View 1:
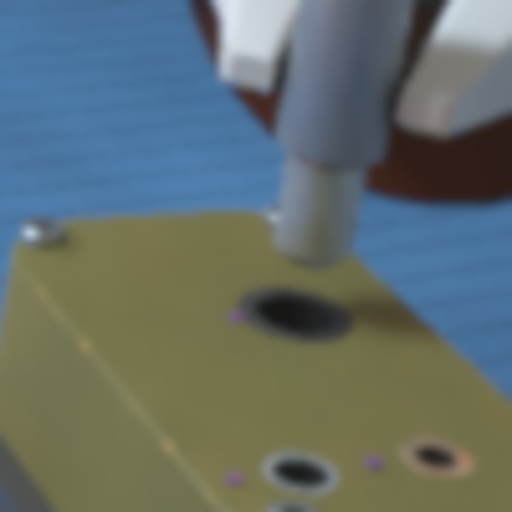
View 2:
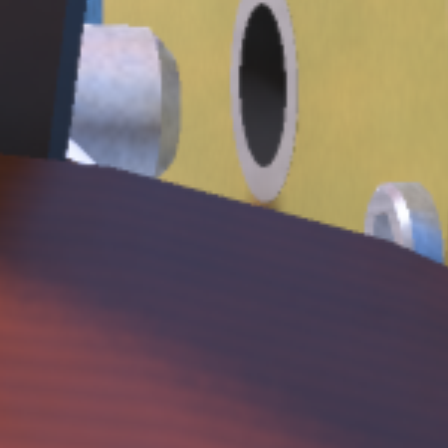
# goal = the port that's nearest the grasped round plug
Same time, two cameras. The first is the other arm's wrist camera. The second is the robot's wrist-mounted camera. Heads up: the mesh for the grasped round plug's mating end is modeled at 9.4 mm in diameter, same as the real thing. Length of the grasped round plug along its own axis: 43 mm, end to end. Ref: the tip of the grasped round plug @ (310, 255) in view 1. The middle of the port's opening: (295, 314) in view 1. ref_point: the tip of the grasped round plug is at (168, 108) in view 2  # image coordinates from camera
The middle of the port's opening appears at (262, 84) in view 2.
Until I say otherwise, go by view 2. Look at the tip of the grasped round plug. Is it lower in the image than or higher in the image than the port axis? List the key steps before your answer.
Tip at (168, 108), port at (262, 84)
Gap along the axis ≈ 6.3 mm
Pushed straight in, it lands at (274, 111)
Its miss has a component of 26.0 px toward the bottom of the picture
Scale that way ≈ 17.03 px/mm
Offset = 26.0 / 17.03 = 1.5 mm
=> lower
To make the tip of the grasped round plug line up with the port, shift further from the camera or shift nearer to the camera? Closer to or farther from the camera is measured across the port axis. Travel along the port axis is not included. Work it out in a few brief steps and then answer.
View 2: tip at (168, 108), port at (262, 84)
View 1: tip at (310, 255), port at (295, 314)
Let g be the gap along the axis, d the offset away from view 2's camera, and s the offset downward in view 2
s ≈ 1.5 mm
In view 2 it looks 5.4 mm out along the axis: 0.96 g + 0.28 d = 5.4
In view 1 it looks 6.8 mm out along the axis: 0.91 g - 0.38 d + 0.17 s = 6.8
Solving: g = 6.3 mm, d = -2.2 mm
=> further
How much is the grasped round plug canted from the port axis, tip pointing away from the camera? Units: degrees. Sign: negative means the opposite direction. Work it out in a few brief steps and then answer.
If it were straight, the grasped round plug would be seen about 77° from end-on
It's seen about 78° from end-on
Its rear end leans 78 - 77 = 1° further from the camera, so its tip points nearer to the camera
=> -1
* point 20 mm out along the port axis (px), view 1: (325, 152)
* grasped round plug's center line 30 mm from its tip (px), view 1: (354, 13)
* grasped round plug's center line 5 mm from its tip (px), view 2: (83, 105)
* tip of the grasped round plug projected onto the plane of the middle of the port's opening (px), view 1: (301, 305)
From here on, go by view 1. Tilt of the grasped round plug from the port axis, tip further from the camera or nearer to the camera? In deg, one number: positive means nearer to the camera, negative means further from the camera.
-1
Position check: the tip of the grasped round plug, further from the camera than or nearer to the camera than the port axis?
further
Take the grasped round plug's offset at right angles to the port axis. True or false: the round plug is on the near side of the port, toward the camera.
False
